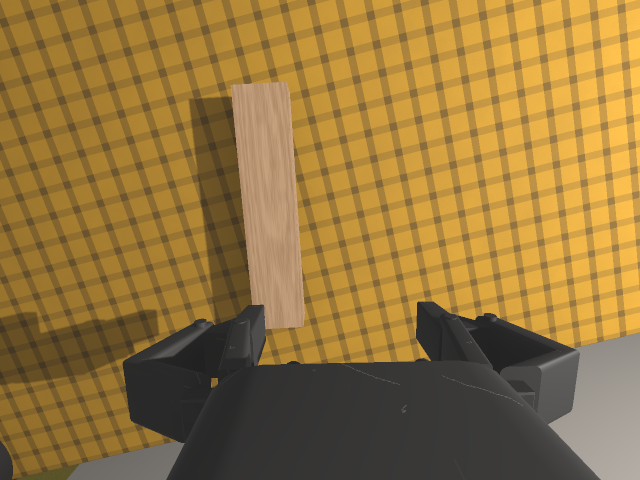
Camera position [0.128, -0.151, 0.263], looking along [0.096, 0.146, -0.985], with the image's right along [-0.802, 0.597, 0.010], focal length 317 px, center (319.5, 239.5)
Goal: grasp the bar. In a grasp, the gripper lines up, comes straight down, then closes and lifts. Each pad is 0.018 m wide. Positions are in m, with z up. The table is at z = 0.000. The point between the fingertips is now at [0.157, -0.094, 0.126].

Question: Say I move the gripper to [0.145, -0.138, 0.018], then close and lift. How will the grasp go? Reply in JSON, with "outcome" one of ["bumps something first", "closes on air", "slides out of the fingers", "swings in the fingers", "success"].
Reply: {"outcome": "bumps something first"}

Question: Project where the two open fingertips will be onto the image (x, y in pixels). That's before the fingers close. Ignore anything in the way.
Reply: [263, 211] and [354, 210]

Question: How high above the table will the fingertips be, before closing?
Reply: 0.018 m

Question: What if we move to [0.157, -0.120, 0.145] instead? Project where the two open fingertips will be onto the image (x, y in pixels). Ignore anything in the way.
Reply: [215, 295] and [395, 291]

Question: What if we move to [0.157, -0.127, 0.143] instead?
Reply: [206, 279] and [383, 276]
